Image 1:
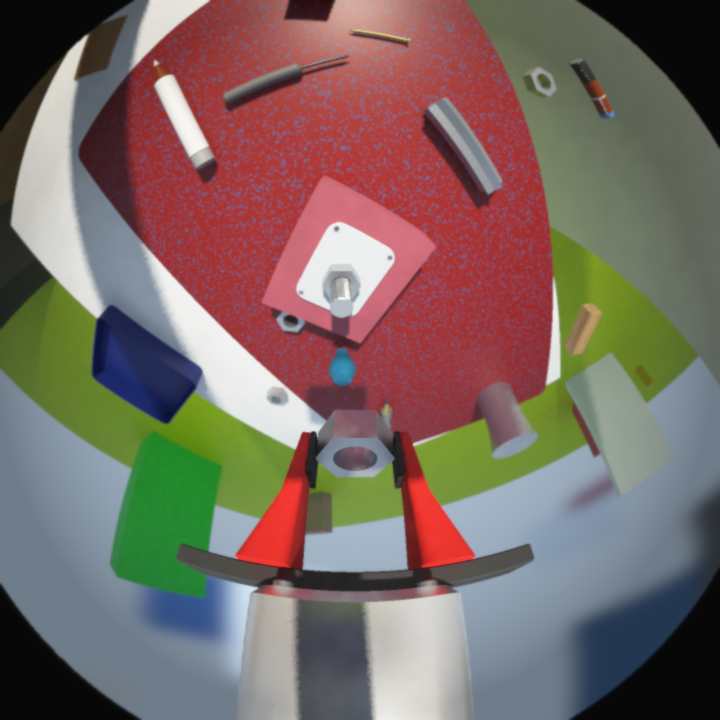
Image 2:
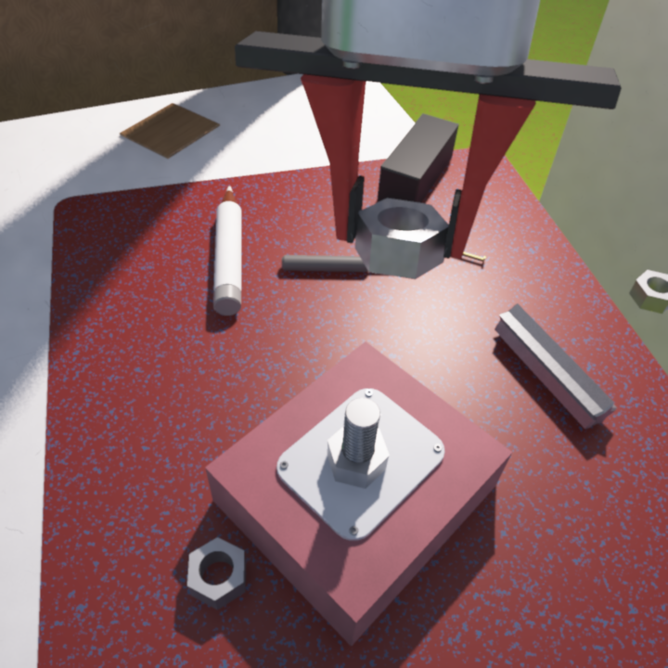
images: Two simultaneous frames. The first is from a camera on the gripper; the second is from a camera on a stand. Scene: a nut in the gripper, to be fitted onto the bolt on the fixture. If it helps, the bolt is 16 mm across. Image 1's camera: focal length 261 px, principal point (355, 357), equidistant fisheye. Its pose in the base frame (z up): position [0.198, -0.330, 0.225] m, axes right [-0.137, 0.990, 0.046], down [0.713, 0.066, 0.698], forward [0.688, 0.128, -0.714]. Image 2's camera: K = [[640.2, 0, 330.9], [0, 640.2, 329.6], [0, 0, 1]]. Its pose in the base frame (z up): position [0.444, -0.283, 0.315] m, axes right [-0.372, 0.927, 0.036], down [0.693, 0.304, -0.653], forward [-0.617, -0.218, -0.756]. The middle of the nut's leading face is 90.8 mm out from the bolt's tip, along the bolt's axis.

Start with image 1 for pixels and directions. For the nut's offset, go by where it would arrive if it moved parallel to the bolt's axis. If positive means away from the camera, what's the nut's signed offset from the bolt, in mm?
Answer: -2 mm
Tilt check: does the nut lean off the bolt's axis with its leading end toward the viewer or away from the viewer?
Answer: Away
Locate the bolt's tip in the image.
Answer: (341, 308)
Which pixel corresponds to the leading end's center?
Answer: (355, 431)
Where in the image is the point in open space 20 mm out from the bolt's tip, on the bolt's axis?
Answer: (341, 327)
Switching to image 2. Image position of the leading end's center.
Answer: (398, 256)
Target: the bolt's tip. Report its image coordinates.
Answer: (362, 411)
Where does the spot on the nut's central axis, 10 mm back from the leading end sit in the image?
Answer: (401, 228)
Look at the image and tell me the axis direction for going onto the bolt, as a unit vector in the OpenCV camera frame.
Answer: [-0.04, 0.65, 0.76]
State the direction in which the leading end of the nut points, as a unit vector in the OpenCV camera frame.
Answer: [-0.04, 0.79, 0.61]
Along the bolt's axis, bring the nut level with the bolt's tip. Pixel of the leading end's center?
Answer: (374, 410)
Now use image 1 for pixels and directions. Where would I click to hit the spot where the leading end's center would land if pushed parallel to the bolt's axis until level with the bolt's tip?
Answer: (348, 305)
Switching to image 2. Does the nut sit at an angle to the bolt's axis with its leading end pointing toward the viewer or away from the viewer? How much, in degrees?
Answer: Toward, 11°
